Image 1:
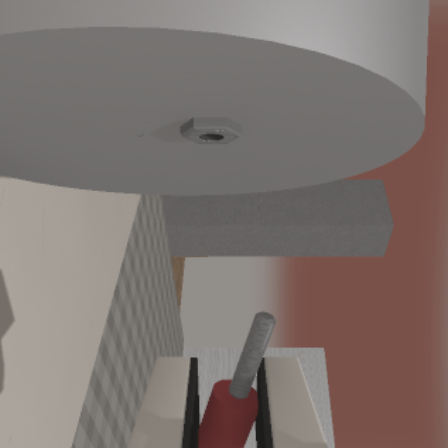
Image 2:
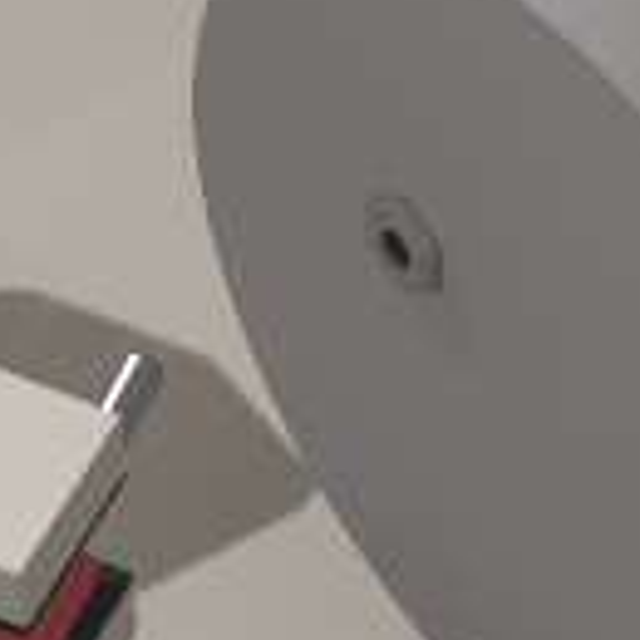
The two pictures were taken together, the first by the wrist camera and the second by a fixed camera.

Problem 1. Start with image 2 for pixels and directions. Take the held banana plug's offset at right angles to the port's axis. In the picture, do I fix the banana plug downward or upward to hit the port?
Fix it downward in the picture.
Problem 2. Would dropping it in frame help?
Yes
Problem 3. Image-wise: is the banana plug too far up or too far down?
Too far up
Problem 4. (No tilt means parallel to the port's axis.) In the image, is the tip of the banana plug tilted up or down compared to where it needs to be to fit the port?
up
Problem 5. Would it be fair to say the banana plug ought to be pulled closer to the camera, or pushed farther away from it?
pushed
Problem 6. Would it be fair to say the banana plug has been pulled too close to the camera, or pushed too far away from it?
pulled
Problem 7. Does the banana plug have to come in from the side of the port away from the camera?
No
